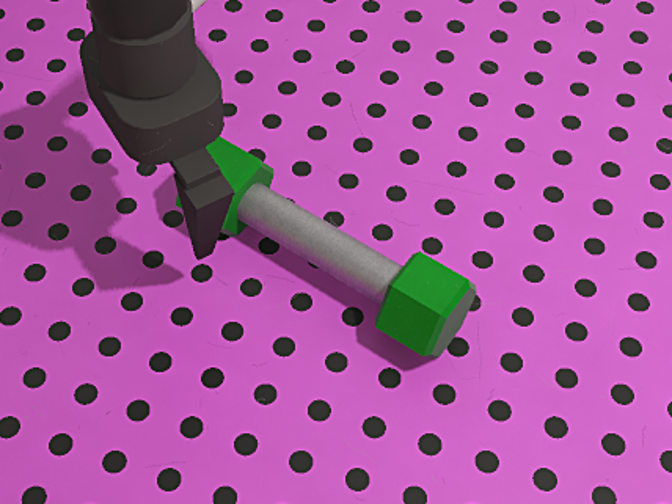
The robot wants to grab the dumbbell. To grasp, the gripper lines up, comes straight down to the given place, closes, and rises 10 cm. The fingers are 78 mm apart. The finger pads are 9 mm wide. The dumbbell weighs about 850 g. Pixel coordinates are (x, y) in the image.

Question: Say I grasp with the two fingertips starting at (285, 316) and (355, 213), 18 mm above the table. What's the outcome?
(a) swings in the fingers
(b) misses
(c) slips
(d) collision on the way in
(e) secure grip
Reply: e
